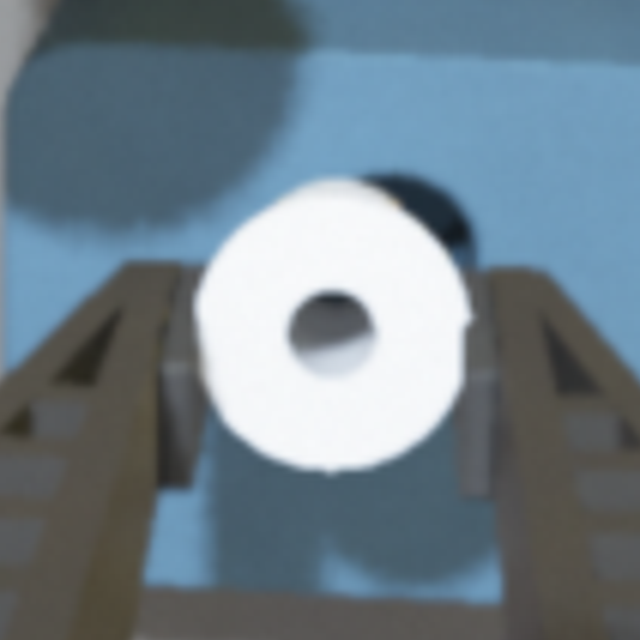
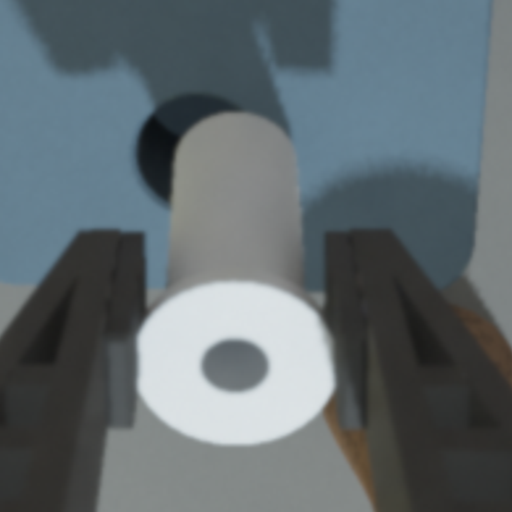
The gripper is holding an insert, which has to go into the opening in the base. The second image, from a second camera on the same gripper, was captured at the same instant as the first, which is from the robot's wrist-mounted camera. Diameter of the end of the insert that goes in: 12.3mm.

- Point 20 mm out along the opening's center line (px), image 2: (191, 235)
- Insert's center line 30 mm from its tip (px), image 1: (331, 331)
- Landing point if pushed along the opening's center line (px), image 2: (235, 157)

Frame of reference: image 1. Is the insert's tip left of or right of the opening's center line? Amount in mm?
Left, 4.0 mm

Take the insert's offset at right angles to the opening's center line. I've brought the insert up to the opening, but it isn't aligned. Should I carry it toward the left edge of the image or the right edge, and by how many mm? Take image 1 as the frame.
The right edge, 4.0 mm
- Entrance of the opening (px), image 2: (196, 154)
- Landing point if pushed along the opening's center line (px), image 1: (337, 254)
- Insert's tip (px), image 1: (336, 264)
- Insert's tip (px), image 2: (235, 165)

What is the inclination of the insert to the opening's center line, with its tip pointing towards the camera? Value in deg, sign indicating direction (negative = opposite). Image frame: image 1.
-10

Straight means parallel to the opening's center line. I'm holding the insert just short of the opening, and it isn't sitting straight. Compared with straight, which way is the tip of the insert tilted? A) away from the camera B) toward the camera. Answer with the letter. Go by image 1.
A
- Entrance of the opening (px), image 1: (391, 259)
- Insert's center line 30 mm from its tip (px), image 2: (235, 359)
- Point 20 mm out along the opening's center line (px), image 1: (391, 352)
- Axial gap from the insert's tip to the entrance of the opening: 2.4 mm

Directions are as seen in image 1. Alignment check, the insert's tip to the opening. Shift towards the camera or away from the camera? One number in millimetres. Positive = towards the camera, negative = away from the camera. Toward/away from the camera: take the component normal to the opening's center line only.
-0.2

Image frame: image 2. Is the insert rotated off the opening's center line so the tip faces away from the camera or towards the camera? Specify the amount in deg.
Towards, 10 degrees
